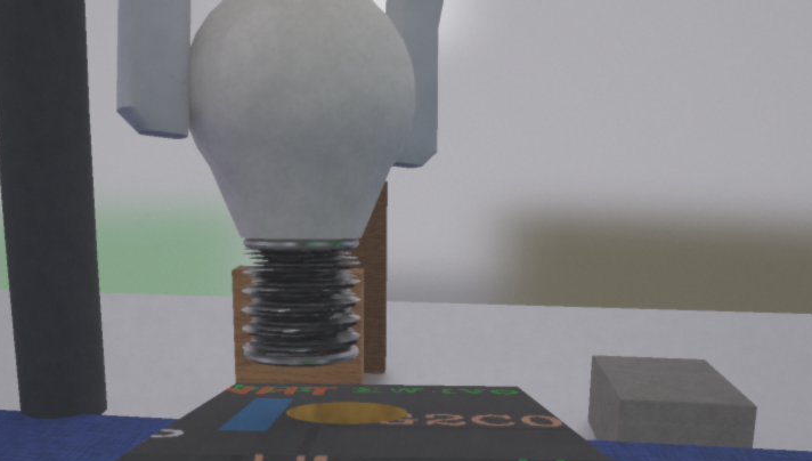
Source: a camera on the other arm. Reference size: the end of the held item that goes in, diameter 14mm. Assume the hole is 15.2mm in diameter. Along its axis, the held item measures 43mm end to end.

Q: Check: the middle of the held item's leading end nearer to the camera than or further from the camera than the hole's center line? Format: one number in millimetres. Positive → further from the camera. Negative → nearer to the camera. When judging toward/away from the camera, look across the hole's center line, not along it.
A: -5

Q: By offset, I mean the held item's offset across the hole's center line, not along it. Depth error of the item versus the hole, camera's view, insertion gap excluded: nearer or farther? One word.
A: nearer

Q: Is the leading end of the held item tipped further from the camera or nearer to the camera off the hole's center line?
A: further

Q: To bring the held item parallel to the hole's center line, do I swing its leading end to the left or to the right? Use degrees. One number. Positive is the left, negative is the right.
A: 0.7

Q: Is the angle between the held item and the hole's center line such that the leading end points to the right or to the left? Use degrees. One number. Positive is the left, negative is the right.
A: -0.7
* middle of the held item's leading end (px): (301, 356)
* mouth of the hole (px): (347, 412)
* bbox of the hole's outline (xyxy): [286, 402, 407, 423]
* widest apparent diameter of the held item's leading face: 114 px
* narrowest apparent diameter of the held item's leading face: 22 px
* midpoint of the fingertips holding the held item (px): (296, 151)
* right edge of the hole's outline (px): (407, 412)
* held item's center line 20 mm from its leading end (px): (301, 185)
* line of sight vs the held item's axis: 79.1°
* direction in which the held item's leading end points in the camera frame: [0.00, 1.00, 0.08]
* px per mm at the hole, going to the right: 8.0

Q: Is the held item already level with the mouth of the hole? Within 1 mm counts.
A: no
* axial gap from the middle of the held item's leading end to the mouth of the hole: 7 mm
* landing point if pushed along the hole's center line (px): (301, 419)
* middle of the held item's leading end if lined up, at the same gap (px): (347, 352)
